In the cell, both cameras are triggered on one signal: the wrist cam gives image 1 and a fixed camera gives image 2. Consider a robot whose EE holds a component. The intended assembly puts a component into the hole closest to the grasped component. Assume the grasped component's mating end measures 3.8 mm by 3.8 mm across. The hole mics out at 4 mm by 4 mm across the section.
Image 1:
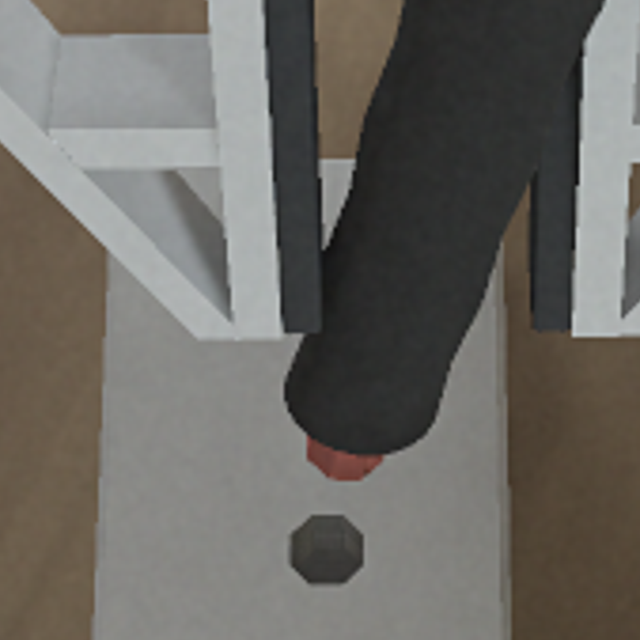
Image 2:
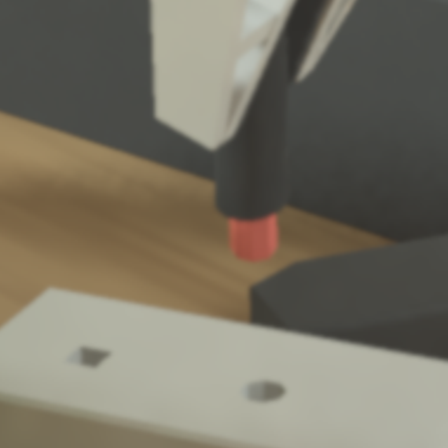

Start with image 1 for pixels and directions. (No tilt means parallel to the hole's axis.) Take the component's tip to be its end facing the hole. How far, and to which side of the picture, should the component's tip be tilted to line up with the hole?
11° to the right
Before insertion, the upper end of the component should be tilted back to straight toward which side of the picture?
Left
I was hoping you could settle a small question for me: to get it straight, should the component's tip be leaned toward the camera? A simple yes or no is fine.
No
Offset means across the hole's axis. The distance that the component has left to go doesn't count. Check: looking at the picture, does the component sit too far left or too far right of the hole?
Too far right
